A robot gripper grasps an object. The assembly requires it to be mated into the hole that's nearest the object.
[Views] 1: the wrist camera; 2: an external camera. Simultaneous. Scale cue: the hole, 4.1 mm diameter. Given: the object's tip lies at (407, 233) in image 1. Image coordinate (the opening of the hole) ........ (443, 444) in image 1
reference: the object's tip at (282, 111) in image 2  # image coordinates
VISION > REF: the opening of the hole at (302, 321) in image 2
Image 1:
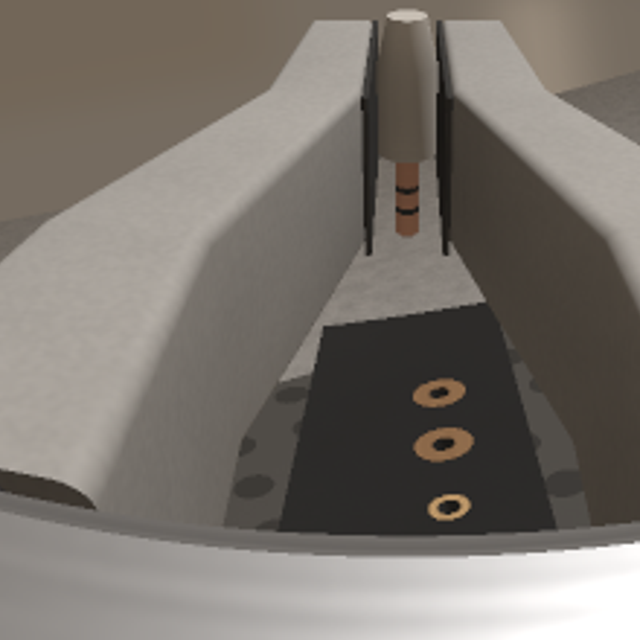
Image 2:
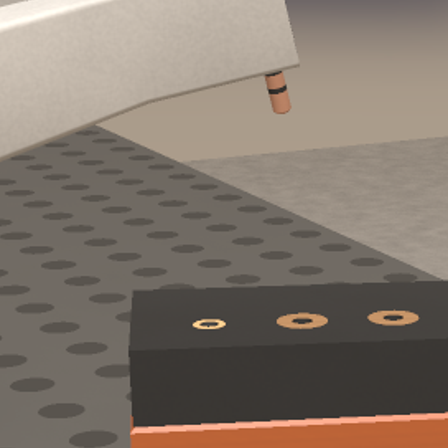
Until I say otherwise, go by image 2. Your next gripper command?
Tilt the object's top 12° right and 10° away from the camera, pivoting on its lower end. Move the object 2.9 mm right and 0.9 mm away from the camera. Then guide it straight in.
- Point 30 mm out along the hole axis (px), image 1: (414, 292)
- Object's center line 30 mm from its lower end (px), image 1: (407, 44)
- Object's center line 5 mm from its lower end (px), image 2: (276, 86)
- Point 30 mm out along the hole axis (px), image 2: (299, 169)
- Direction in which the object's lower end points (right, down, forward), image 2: [0.17, 0.85, 0.50]
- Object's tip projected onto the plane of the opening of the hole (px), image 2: (287, 322)
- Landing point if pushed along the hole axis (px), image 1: (448, 452)

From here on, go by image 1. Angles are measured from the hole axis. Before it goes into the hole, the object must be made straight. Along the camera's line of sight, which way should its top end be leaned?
Away from the camera

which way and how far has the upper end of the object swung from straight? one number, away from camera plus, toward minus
-13°

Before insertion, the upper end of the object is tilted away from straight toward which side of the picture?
Right

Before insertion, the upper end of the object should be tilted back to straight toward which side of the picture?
Left
